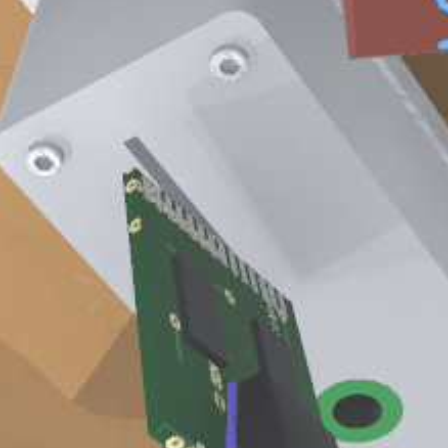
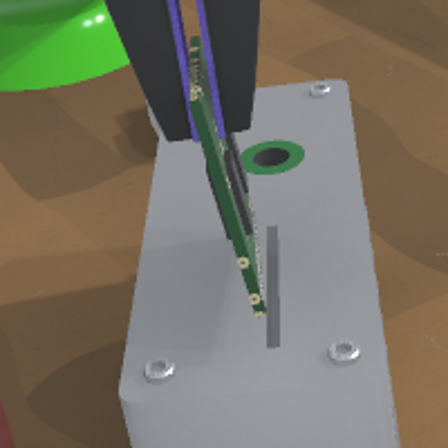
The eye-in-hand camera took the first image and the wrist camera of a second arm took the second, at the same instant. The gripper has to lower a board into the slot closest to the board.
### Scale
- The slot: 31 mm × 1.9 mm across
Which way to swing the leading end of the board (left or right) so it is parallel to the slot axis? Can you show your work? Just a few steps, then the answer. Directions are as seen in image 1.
Leading end at [211, 240]
10 mm back along its center line: [224, 309]
If it were straight, that would be at [207, 309]
The difference has a component of 16.5 px right
At about 9.22 px/mm, that's 16.5 / 9.22 = 1.8 mm
Its rear end leans asin(1.8 / 10) = 10° that way, so its leading end points left
Final answer: right
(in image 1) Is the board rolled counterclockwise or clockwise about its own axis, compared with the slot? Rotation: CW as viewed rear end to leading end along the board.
counterclockwise
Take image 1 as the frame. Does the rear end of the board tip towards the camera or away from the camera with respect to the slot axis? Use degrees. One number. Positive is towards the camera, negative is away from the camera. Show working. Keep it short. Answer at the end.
Leading end at [211, 240]
10 mm back along its center line: [224, 309]
If it were straight, that would be at [207, 309]
The difference has a component of 0.9 px away from the camera
At about 6.78 px/mm, that's 0.9 / 6.78 = 0.1 mm
Its rear end leans asin(0.1 / 10) = 1° that way, so its leading end points towards the camera
Final answer: -1
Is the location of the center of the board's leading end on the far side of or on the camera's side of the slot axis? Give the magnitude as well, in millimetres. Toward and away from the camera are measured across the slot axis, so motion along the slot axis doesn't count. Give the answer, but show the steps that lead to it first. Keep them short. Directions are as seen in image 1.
Image 1: leading end at [211, 240], slot at [202, 226]
Image 2: leading end at [256, 264], slot at [272, 282]
Let g be the gap along the axis, d the offset away from image 1's camera, and s the offset to the right in image 1
s ≈ 1.1 mm
In image 1 it looks 1.5 mm out along the axis: 0.69 g + 0.72 d = 1.5
In image 2 it looks -2.0 mm across the axis (right is positive): 0.64 d - 0.77 s = -2.0
Solving: g = 4.1 mm, d = -1.8 mm
Final answer: camera's side, 1.8 mm
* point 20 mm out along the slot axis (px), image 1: [194, 367]
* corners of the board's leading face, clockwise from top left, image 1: [122, 172], [133, 164], [291, 301], [280, 308]
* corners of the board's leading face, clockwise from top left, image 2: [246, 222], [256, 219], [267, 315], [256, 318]
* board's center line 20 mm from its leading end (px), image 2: [218, 144]
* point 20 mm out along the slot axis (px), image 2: [255, 168]
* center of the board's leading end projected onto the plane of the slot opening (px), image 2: [259, 286]
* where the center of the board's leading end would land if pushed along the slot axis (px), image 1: [212, 215]
